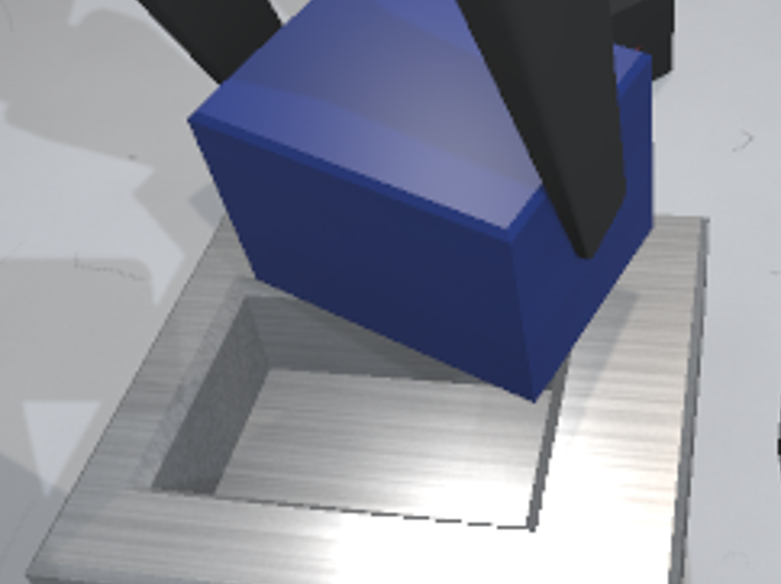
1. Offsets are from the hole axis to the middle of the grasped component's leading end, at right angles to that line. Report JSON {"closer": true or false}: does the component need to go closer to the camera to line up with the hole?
{"closer": true}

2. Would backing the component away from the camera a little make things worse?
Yes

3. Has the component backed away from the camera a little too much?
Yes

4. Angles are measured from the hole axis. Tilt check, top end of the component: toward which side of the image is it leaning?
Left

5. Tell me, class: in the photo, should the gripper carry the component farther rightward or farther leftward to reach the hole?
It should carry it farther leftward.

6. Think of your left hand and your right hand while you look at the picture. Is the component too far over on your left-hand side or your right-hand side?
It's too far over on the right-hand side.

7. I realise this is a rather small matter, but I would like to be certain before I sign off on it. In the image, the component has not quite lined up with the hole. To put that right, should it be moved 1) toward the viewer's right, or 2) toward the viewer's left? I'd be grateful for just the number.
2

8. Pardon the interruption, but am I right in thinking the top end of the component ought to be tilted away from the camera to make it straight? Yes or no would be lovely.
Yes

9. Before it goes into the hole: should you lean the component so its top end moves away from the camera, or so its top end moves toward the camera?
away

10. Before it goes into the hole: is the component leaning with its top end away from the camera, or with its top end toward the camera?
toward

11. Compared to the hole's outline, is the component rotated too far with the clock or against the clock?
with

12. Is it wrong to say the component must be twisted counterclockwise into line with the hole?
No
